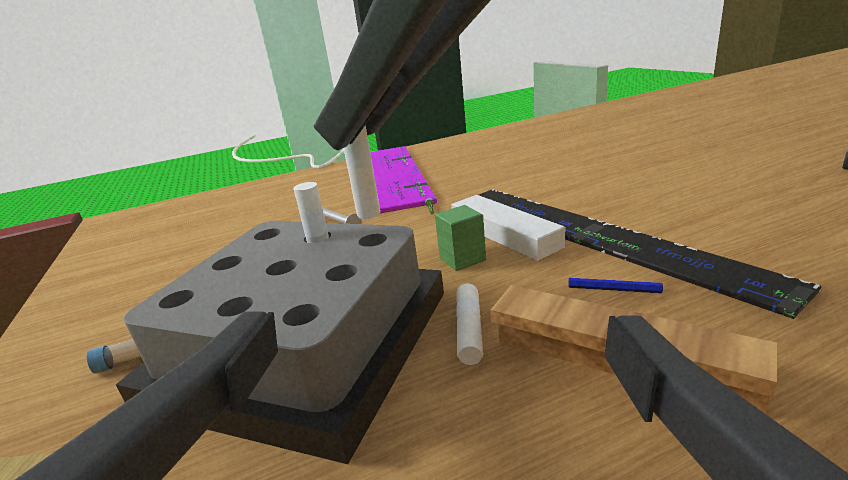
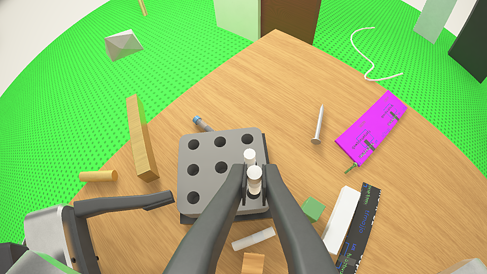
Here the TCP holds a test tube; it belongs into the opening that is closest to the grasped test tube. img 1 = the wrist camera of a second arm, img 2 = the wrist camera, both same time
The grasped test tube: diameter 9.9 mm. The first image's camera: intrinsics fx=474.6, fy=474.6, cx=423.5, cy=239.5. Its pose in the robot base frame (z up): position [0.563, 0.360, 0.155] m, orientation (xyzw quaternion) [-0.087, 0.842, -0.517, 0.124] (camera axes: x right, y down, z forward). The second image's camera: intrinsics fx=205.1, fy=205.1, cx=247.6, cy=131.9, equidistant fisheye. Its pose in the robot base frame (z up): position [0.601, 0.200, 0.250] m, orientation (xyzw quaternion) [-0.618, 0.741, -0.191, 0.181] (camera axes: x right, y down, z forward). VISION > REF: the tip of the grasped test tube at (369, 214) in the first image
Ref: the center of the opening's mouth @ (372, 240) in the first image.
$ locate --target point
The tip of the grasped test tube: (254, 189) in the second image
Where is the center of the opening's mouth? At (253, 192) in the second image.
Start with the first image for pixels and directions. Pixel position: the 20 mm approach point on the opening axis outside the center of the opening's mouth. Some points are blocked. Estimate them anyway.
(364, 196)
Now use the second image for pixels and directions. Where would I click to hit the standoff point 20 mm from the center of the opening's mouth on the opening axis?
(253, 186)
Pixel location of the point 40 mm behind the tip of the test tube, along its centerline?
(254, 174)
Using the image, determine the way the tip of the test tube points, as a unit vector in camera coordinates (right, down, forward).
[0.03, 0.51, 0.86]
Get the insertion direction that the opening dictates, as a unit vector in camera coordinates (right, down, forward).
[0.03, 0.51, 0.86]
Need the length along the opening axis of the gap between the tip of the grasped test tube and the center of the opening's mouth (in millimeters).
11 mm
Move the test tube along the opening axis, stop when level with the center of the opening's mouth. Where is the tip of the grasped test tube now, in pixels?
(254, 192)
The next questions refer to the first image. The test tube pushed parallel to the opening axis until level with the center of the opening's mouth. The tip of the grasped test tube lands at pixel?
(373, 239)
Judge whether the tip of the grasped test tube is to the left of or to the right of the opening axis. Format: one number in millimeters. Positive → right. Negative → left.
0
